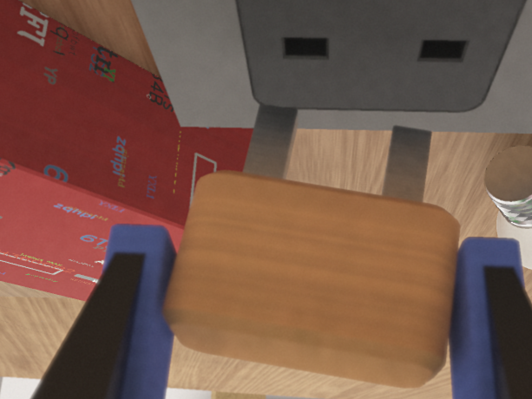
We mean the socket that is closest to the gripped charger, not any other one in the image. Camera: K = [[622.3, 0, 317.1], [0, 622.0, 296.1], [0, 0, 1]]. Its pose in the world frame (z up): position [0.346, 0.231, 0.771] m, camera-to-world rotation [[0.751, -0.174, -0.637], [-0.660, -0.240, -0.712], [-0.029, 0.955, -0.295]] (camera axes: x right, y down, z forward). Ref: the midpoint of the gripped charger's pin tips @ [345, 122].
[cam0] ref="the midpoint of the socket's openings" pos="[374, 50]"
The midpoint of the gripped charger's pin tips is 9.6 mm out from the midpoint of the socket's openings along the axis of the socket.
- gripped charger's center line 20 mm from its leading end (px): [324, 230]
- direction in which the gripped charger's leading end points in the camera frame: [0.17, -0.93, 0.34]
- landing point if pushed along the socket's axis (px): [346, 73]
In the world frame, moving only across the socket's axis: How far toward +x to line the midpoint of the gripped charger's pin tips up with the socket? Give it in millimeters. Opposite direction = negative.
7.2
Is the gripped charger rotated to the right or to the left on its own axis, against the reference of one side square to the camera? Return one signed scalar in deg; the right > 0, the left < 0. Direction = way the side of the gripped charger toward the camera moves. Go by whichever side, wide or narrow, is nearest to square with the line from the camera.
-3
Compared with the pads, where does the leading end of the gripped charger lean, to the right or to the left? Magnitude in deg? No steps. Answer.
8 degrees right
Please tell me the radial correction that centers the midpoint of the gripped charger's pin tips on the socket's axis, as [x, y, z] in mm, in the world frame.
[7.2, 1.8, 0.0]
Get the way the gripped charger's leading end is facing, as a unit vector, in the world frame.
[0.08, -0.13, -0.99]
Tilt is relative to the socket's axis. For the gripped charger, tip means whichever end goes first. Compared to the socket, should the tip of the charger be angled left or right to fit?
Left.
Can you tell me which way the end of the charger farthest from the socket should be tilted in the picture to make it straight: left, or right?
Right
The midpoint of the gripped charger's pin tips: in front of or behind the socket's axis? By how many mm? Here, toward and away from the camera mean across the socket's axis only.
5.8 mm behind
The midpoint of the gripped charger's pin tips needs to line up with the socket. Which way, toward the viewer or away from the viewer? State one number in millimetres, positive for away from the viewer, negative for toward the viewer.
-5.8
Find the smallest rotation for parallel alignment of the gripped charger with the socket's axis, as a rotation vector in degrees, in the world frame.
[8, 4, 0]
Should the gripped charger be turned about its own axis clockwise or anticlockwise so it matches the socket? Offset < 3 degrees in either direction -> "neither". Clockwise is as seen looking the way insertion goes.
neither
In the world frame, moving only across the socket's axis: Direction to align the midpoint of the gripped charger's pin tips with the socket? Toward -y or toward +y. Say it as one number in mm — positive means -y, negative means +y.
-1.8
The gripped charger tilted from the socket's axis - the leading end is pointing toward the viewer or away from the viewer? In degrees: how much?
3 degrees away
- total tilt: 9 degrees
